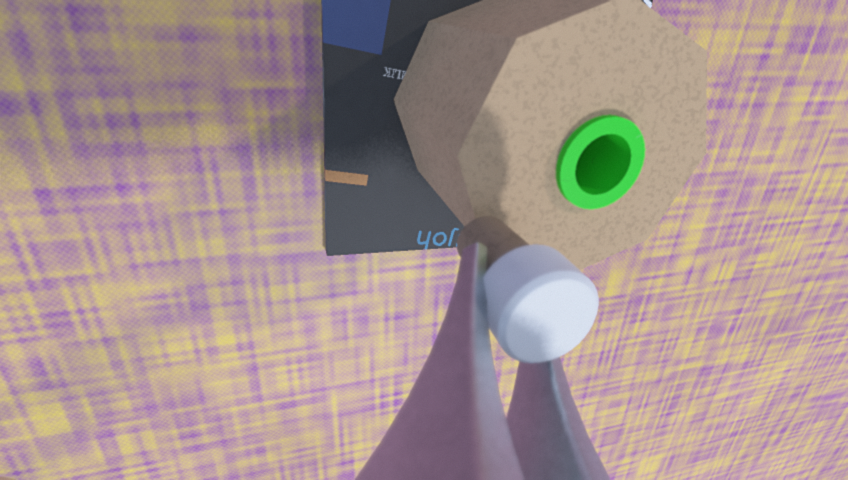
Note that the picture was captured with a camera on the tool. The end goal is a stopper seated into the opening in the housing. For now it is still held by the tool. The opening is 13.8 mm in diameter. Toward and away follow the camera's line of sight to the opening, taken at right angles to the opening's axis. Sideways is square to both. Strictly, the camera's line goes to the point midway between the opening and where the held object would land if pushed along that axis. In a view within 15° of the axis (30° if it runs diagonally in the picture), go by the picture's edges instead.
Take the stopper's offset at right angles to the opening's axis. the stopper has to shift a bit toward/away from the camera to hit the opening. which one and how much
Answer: away, 12.3 mm

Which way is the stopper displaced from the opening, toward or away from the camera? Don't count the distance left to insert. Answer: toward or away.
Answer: toward

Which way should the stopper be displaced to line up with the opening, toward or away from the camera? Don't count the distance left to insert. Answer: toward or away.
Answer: away

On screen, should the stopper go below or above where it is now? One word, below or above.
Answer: above

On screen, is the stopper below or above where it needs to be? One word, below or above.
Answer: below
